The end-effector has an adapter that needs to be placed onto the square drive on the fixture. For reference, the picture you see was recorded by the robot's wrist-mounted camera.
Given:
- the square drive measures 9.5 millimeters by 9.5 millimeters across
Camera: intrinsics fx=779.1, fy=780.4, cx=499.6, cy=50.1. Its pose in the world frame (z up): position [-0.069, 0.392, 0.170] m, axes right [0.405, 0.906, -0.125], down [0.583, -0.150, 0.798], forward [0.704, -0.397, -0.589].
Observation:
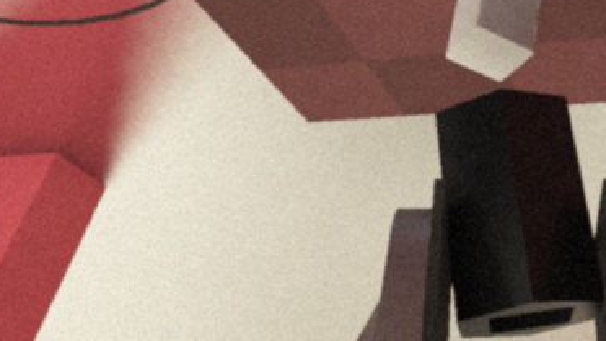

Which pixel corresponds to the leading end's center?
(500, 119)
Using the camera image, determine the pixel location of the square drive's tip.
(489, 55)
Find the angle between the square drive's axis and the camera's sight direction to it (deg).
54
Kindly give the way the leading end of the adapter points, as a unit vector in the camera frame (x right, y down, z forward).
[-0.13, -0.86, 0.49]
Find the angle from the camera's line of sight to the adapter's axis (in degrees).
65
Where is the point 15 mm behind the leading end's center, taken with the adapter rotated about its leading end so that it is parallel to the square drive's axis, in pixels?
(485, 223)
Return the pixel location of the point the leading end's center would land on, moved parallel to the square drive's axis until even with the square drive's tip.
(510, 57)
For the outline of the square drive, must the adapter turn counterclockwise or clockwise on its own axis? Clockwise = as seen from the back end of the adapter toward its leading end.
clockwise
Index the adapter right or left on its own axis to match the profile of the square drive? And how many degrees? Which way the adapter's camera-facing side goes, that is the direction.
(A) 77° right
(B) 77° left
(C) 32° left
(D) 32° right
D
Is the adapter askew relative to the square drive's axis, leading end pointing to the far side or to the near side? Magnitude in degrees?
5° to the near side
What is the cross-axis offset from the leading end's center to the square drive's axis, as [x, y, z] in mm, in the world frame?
[-1.4, -2.7, 0.0]
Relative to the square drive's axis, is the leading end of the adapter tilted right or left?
left
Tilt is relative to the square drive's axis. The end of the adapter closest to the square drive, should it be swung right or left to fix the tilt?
It should be swung right.
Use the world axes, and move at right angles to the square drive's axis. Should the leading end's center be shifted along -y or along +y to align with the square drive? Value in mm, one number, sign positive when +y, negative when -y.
-3
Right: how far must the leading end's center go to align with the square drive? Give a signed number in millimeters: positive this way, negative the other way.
-3
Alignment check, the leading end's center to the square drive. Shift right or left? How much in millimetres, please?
3 mm left
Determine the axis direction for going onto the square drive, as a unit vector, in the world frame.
[0.00, 0.00, -1.00]
